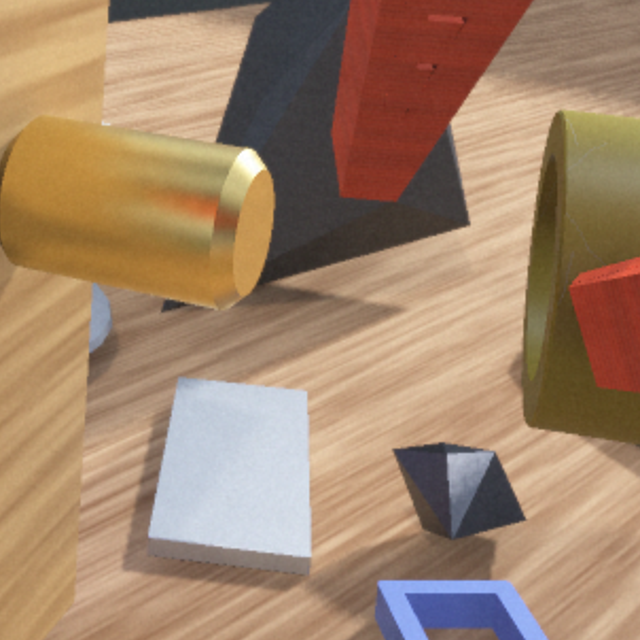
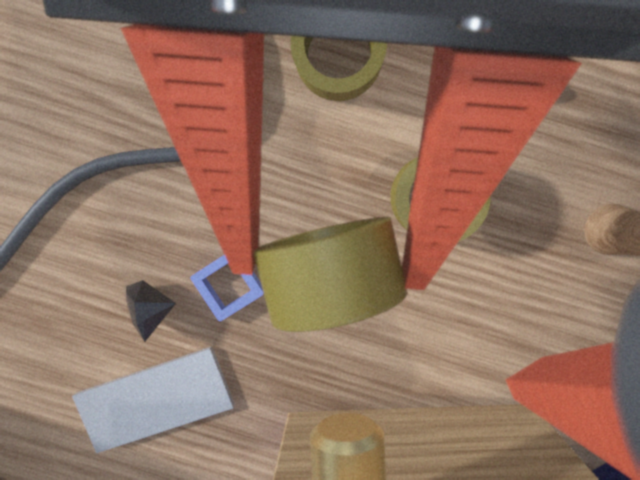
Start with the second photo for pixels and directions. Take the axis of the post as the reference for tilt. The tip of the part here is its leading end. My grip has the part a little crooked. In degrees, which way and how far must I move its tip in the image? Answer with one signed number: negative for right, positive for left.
10.0°
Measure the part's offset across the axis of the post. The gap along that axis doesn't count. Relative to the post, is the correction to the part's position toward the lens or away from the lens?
Away from the lens
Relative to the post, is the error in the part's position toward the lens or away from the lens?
Toward the lens
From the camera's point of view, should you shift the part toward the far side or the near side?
The far side
